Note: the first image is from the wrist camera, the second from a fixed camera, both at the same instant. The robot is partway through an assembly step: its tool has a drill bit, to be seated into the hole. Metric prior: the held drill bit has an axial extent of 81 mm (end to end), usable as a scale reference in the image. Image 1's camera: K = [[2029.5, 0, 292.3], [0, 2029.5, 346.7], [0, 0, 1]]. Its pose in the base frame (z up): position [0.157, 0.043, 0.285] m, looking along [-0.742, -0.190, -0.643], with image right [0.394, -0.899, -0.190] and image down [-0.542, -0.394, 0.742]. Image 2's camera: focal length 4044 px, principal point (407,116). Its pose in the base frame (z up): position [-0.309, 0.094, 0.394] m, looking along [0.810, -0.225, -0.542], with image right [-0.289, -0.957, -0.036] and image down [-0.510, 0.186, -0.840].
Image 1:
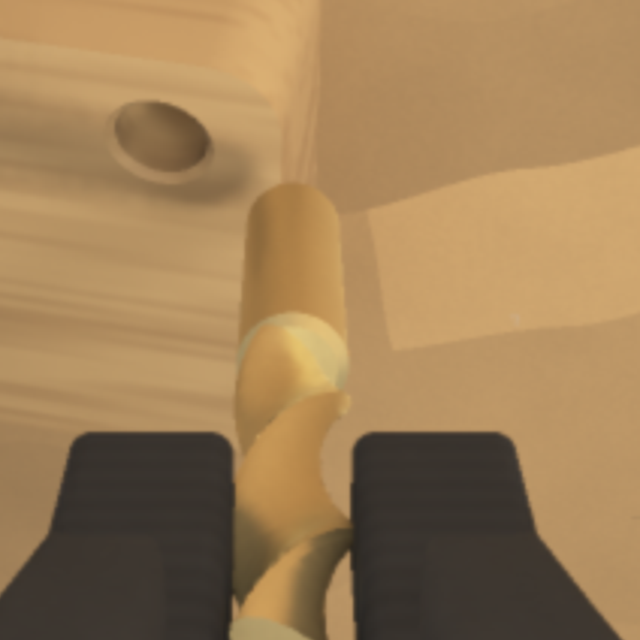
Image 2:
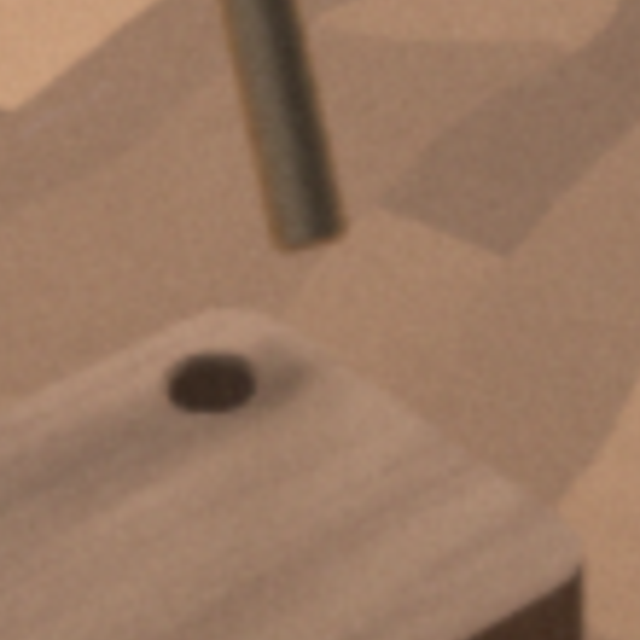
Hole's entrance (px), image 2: (211,382)

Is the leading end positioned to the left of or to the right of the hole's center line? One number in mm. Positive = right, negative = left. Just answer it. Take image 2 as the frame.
11.3
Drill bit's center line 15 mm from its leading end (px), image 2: (281,103)
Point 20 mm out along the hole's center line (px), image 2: (198,221)
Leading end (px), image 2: (312,245)
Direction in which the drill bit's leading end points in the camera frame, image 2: [0.21, 0.97, 0.07]

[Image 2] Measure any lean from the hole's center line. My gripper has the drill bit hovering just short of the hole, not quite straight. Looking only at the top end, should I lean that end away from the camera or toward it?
Toward the camera.

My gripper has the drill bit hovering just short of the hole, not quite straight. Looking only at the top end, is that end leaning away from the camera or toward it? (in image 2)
Away from the camera.
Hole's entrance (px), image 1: (159,143)

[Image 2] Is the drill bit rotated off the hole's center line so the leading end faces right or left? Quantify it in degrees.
Right, 8 deg

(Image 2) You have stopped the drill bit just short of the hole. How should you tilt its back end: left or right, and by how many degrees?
Right, 8°
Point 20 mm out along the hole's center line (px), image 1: (107,293)
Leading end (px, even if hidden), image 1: (292,224)
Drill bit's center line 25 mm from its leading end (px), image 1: (292,318)

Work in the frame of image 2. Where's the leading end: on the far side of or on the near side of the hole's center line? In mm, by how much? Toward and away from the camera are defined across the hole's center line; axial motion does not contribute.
Far side, 9.8 mm

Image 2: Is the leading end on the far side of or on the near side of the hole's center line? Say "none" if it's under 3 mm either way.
Far side
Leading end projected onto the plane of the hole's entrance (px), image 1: (311,154)
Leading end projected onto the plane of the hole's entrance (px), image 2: (316,319)

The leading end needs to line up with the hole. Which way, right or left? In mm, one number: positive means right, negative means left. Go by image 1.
-14.2

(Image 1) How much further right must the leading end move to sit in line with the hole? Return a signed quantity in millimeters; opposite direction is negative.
-14.2
